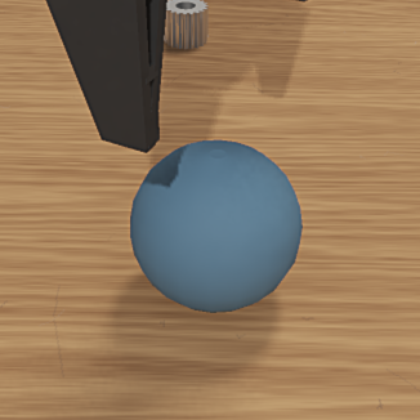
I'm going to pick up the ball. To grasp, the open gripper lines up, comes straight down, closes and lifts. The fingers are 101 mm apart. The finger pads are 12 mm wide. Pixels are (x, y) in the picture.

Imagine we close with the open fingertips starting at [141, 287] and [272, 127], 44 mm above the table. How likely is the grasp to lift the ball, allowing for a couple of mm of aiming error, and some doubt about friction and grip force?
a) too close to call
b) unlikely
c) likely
a
